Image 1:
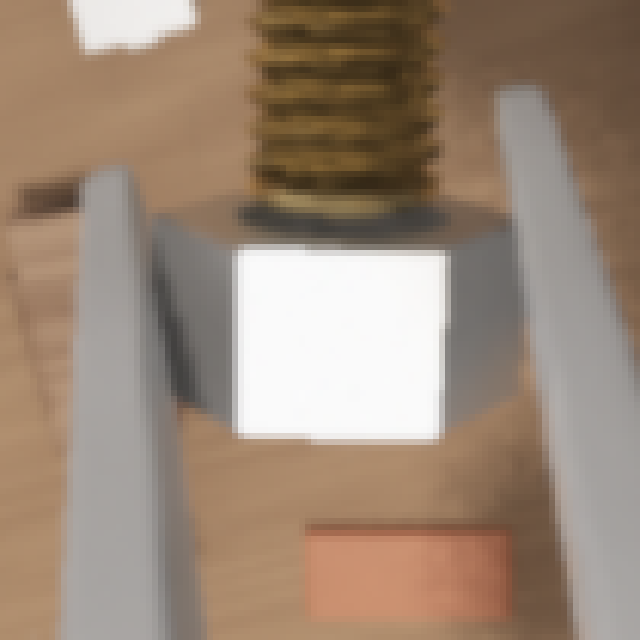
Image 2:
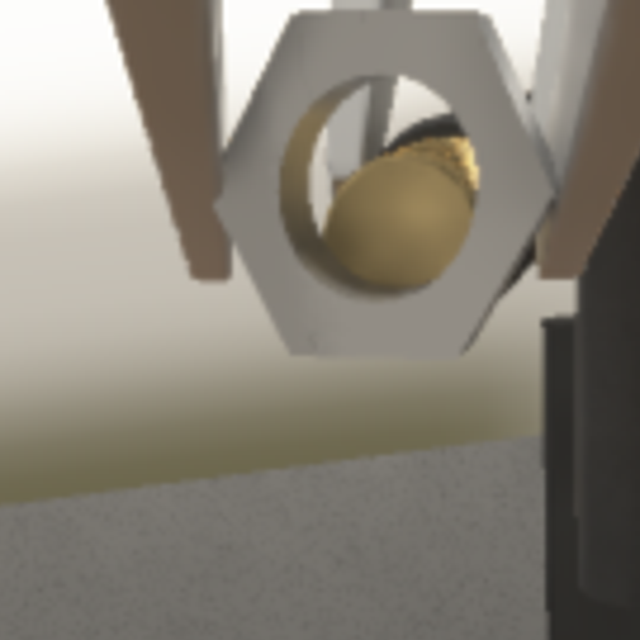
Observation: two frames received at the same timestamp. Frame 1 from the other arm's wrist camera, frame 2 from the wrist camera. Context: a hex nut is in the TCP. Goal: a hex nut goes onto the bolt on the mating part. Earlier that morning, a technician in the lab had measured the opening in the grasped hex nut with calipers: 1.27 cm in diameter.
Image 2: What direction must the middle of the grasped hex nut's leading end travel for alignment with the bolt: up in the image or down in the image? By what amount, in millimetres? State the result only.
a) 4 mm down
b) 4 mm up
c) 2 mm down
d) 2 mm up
a

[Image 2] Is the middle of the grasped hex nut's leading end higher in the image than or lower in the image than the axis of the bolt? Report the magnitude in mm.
Higher, 4 mm

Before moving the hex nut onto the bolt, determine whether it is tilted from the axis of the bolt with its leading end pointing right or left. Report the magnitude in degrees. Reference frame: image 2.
0.0°

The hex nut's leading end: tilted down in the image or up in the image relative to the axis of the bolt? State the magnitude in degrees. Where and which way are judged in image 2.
Down, 1.1°

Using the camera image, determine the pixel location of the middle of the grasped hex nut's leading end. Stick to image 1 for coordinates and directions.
x=341, y=216

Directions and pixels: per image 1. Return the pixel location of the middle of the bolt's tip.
x=342, y=196

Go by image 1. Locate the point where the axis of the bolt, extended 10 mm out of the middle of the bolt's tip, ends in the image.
x=338, y=364

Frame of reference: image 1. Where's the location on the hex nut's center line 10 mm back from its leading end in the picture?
x=337, y=387

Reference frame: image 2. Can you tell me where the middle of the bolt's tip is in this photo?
x=401, y=249

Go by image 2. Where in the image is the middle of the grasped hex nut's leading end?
x=401, y=184

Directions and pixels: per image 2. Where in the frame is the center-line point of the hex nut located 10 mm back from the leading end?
x=377, y=191

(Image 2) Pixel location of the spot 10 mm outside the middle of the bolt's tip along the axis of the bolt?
x=377, y=265

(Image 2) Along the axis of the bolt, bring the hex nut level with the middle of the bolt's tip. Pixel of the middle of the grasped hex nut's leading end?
x=402, y=184

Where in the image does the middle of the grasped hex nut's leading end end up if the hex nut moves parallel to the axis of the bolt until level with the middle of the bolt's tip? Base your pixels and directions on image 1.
x=341, y=210
